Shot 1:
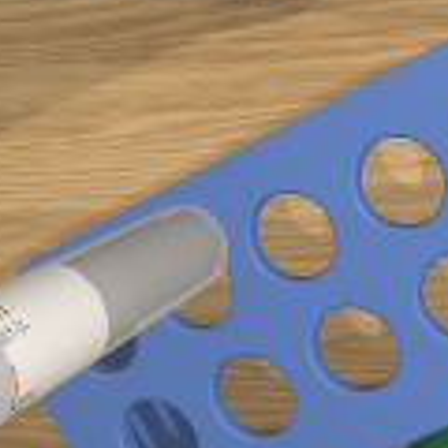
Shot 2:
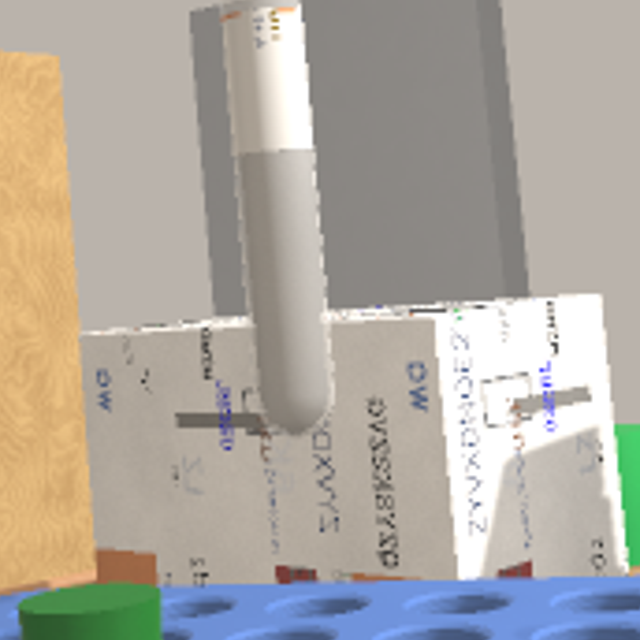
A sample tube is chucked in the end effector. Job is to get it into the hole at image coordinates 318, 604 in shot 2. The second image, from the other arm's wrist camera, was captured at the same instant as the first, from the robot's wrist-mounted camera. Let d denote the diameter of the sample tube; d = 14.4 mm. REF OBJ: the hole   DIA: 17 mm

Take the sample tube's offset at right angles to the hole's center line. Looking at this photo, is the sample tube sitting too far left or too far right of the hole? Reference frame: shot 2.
It's sitting too far left.
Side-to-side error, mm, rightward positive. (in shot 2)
-1.1 mm
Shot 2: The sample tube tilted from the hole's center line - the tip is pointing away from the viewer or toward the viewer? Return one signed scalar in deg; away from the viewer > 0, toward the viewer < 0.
0.0
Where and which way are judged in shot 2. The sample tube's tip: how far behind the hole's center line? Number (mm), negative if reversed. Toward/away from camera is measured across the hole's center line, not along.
+8.4
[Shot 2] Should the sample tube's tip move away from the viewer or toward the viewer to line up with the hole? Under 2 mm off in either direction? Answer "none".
Toward
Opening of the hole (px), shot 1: (290, 238)
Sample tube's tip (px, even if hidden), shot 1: (200, 239)
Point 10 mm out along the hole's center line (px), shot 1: (273, 250)
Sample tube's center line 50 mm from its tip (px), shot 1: (62, 316)
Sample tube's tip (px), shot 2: (298, 435)
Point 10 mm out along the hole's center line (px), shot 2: (313, 545)
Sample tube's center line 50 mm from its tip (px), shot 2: (273, 156)
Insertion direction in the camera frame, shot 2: [0.08, 0.99, -0.08]
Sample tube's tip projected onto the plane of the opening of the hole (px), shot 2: (311, 595)
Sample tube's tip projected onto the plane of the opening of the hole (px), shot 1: (256, 208)
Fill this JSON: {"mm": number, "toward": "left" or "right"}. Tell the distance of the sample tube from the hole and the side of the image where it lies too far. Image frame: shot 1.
{"mm": 6.5, "toward": "left"}
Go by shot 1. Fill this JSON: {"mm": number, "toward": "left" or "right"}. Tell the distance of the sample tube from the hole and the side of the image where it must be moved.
{"mm": 6.5, "toward": "right"}
